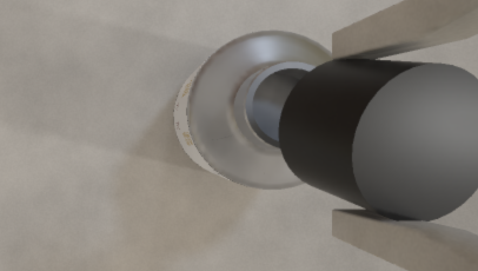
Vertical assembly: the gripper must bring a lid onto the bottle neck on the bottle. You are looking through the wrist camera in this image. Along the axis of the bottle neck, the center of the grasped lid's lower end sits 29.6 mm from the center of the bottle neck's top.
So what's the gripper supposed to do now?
Swing the lid's tail end 12° toward the top of the picture and 17° to the near side, pivoting on its leading end. Move the lid 6.9 mm toward the top of the picture and 2.3 mm to the near side. Then guide it straight on.
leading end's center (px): (339, 125)
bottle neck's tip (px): (291, 105)
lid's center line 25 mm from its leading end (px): (422, 144)
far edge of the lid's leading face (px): (399, 113)
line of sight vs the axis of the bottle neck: 16°
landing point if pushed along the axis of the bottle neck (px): (302, 127)
